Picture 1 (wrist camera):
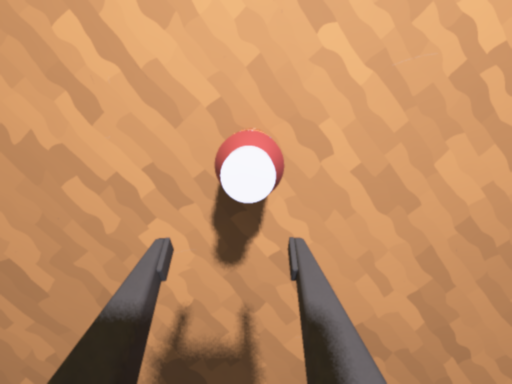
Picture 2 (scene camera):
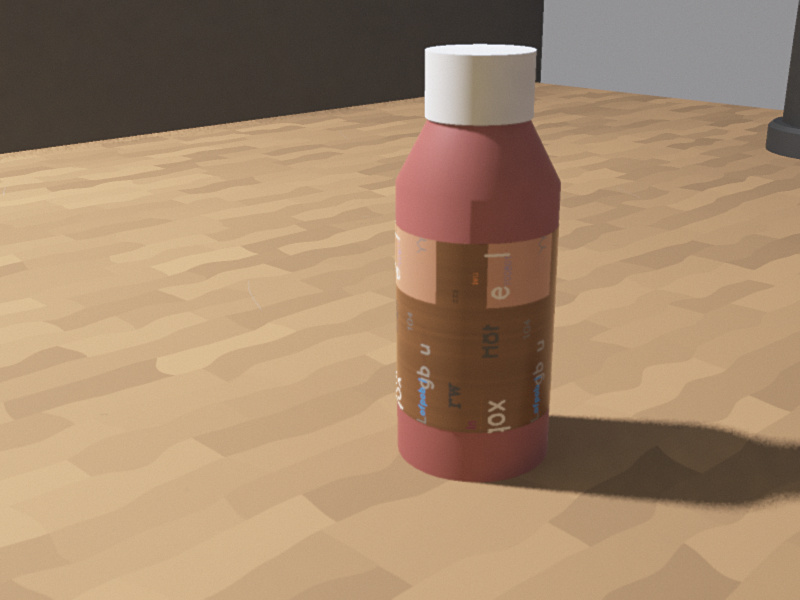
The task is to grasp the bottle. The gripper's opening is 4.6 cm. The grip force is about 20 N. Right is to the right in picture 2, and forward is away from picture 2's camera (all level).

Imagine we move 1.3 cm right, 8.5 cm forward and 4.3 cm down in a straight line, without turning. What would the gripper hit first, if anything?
Nothing
